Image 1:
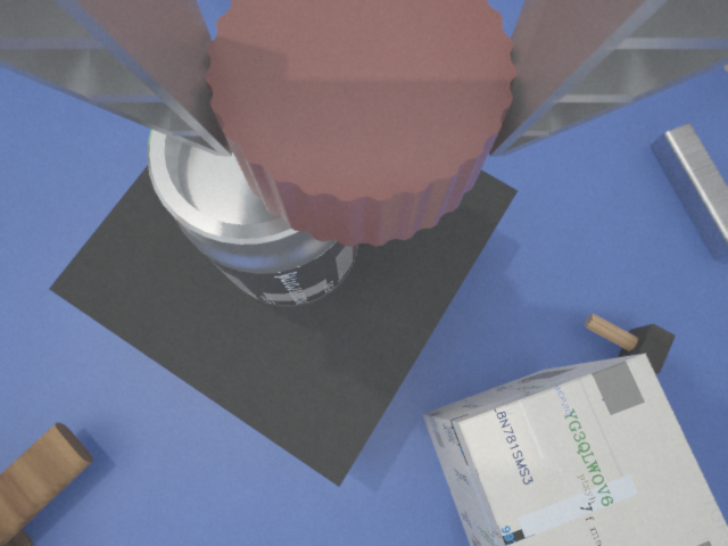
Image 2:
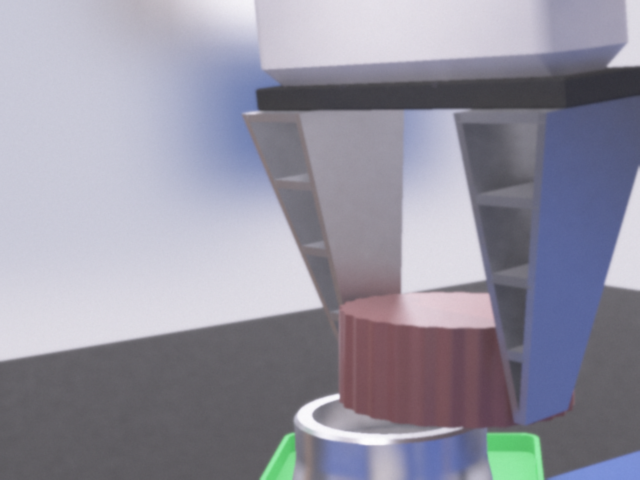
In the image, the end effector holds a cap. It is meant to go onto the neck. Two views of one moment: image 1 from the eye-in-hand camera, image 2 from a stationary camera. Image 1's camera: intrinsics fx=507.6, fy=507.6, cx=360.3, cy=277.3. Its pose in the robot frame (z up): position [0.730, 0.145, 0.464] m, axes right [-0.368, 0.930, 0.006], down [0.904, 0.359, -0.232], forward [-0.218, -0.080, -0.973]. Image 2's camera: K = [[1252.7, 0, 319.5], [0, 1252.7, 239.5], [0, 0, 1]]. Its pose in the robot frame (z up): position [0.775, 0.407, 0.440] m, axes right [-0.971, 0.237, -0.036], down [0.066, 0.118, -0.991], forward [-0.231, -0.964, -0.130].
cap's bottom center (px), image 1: (360, 128)
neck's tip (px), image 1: (249, 144)
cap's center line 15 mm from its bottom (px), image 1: (360, 86)
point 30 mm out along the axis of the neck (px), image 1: (216, 65)
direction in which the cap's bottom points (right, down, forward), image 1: [0.00, 0.28, 0.96]
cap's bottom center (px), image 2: (455, 399)
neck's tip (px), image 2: (389, 412)
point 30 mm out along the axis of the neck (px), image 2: (386, 300)
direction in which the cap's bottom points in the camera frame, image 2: [0.00, 1.00, 0.10]
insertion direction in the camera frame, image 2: [0.04, 0.99, 0.13]
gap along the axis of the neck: 9 mm
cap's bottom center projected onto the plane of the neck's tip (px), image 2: (456, 434)
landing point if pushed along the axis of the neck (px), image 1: (360, 147)

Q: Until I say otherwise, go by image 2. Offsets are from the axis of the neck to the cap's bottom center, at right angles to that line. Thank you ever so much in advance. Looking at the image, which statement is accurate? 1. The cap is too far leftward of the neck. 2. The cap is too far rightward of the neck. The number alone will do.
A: 2

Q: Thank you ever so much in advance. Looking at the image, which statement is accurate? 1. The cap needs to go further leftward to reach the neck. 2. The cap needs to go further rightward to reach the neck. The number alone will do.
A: 1

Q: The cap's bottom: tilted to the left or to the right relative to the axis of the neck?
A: left

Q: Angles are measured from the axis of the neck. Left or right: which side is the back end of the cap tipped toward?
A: Right

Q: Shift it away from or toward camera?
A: Away

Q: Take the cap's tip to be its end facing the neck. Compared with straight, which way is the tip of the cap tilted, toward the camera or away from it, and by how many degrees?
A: Toward the camera, 2°
